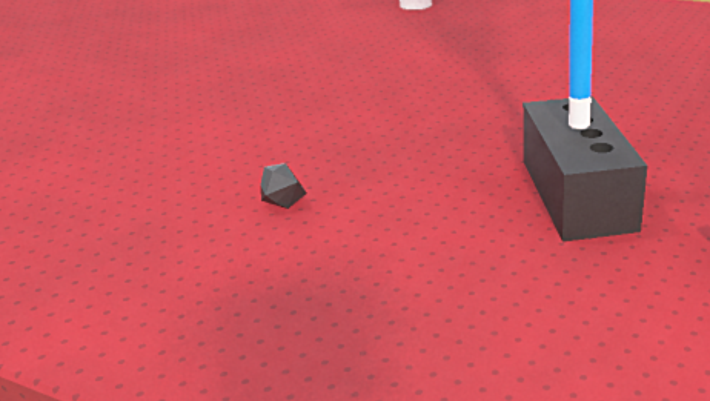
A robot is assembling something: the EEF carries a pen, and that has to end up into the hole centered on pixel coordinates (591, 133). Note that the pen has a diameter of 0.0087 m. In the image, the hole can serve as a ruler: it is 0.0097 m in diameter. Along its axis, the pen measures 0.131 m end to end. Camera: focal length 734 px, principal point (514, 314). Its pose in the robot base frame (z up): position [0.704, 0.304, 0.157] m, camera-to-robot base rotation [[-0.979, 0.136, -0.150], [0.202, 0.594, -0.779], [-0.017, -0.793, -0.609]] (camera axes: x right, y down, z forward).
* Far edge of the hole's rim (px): (591, 128)
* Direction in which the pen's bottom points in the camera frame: [0.04, 0.79, 0.61]
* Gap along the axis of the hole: 2.8 mm
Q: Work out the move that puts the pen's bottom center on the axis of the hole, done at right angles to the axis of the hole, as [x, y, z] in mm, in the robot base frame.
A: [-4.8, 1.9, 0.0]
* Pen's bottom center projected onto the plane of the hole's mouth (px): (579, 132)
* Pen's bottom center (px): (579, 126)
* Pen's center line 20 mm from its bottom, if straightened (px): (581, 78)
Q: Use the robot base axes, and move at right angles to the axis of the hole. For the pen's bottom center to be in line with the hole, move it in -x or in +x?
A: -x
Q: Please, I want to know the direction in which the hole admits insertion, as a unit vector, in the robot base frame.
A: [0.00, 0.00, -1.00]
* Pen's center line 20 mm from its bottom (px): (580, 78)
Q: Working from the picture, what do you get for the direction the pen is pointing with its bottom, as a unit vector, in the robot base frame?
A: [-0.02, 0.00, -1.00]
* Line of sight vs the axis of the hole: 66°
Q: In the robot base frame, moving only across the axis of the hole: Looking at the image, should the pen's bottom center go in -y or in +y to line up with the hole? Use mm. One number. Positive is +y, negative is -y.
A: +1.9
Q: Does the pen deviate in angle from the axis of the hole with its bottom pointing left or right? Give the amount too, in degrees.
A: 1° right
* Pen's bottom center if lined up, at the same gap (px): (591, 126)
